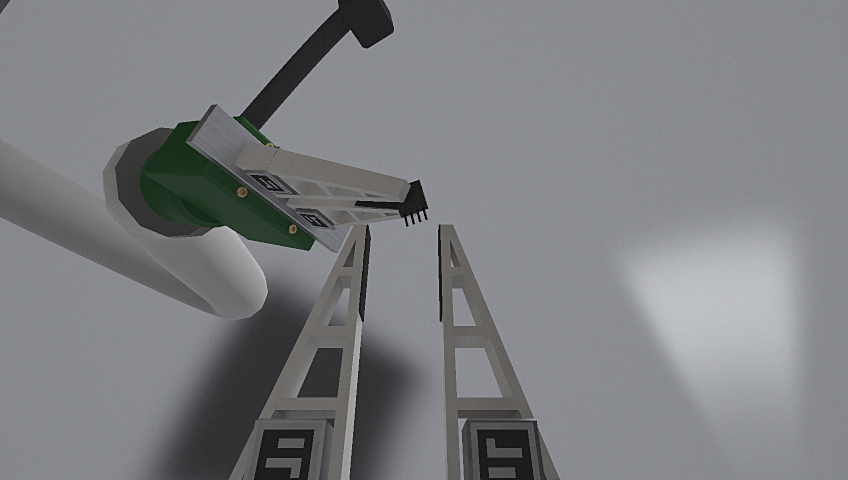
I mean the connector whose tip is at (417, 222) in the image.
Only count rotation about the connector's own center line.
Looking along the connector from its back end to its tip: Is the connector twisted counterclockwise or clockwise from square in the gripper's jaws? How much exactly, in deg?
12° counterclockwise
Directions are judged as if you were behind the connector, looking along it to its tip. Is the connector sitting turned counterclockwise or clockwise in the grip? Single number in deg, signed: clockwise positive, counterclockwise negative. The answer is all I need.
-12
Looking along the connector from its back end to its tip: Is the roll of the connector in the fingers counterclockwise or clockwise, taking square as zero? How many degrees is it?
12° counterclockwise
